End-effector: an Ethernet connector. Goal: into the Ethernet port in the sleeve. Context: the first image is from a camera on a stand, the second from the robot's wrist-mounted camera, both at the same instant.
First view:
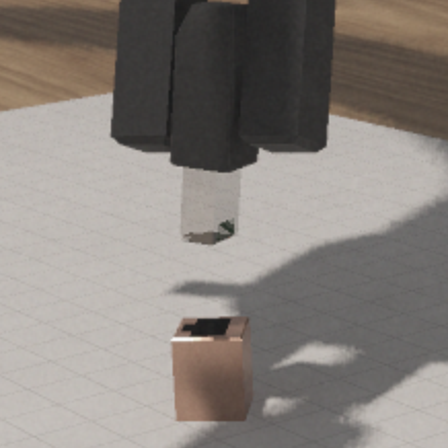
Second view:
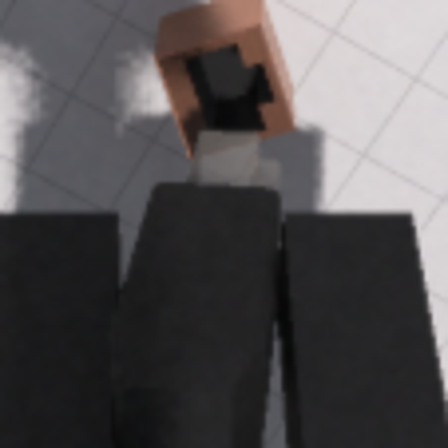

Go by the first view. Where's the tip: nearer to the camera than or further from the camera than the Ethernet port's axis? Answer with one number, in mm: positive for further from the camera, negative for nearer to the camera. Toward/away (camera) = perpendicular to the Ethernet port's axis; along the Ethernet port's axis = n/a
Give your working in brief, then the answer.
The first view: tip at (210, 238), Ethernet port at (210, 327)
The second view: tip at (229, 177), Ethernet port at (225, 94)
Let g be the gap along the axis, d the offset away from the first view's camera, and s the offset to the right in the first view
s ≈ 0.8 mm
In the first view it looks 17.6 mm out along the axis: 0.95 g + 0.3 d = 17.6
In the second view it looks 9.3 mm out along the axis: 0.35 g + 0.82 d + 0.45 s = 9.3
Solving: g = 17.4 mm, d = 3.5 mm
So: 3.5
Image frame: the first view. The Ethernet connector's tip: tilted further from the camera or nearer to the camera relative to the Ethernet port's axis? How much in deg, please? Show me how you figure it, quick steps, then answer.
Tip at (210, 238)
30 mm back along its center line: (218, 88)
If it were straight, that would be at (202, 88)
The difference has a component of 0.7 px further from the camera
At about 0.94 px/mm, that's 0.7 / 0.94 = 0.7 mm
Its rear end leans asin(0.7 / 30) = 1° that way, so its tip points nearer to the camera
So: nearer, 1°
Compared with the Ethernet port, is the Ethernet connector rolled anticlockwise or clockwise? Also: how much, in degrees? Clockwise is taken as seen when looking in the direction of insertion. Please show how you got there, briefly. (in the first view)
Across its tip, its midline runs from (190, 234) to (230, 241)
Matched to the Ethernet port, that would run from (188, 236) to (232, 239)
So it's rolled about 19° clockwise
So: clockwise, 19°
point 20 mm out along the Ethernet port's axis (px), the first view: (205, 230)
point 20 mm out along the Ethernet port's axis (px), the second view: (222, 158)
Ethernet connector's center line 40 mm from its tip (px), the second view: (186, 395)
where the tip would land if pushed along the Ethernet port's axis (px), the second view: (231, 120)
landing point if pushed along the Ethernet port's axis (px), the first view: (214, 322)
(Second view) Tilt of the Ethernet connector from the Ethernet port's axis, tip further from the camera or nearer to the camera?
nearer
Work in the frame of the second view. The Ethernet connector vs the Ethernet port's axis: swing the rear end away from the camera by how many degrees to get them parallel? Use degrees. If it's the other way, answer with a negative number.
-4
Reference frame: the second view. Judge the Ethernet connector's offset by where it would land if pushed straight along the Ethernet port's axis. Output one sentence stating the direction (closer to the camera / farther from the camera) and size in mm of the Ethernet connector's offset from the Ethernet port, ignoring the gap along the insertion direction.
The Ethernet connector is 3.4 mm farther from the camera.
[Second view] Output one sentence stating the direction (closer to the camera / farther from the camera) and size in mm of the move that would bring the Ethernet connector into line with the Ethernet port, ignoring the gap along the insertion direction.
Move it 3.4 mm closer to the camera.
